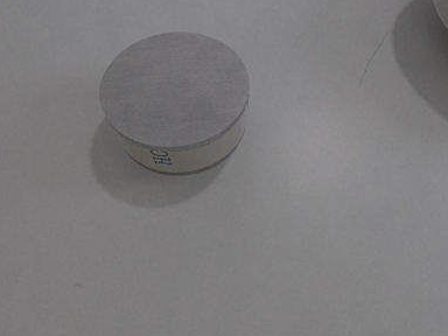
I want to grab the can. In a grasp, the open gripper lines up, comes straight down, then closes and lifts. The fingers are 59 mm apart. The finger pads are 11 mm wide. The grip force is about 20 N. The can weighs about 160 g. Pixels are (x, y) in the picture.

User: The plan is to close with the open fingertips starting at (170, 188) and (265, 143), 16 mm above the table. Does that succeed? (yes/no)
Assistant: no
